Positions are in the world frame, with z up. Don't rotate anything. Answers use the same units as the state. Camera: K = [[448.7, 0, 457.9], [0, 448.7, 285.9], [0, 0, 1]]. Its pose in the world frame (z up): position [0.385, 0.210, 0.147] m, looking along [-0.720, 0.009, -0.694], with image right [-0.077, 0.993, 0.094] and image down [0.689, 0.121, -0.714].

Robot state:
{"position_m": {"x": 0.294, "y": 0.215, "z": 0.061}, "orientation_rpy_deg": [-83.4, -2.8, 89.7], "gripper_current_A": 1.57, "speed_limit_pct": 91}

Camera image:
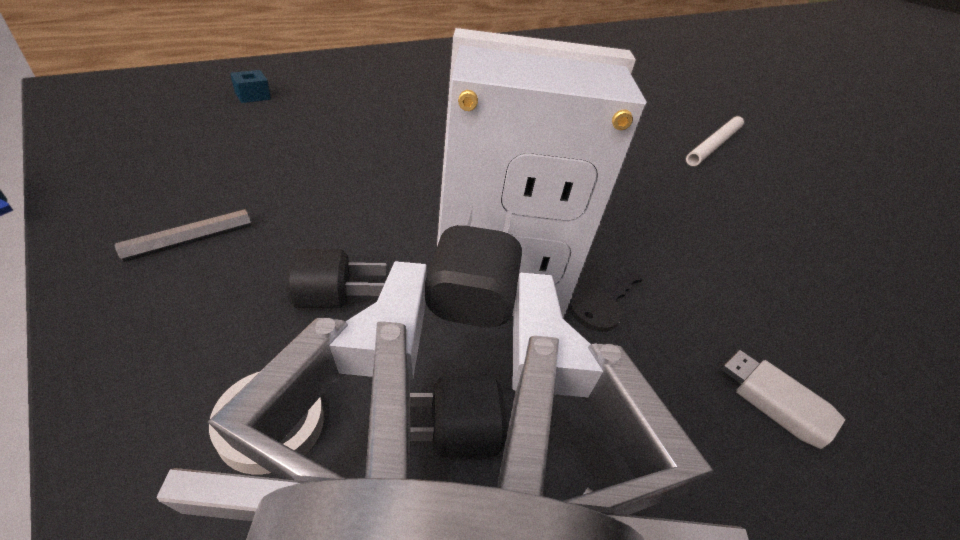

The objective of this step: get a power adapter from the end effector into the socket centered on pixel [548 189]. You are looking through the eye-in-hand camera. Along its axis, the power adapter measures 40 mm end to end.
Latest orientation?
[-83.4, -2.8, 89.7]
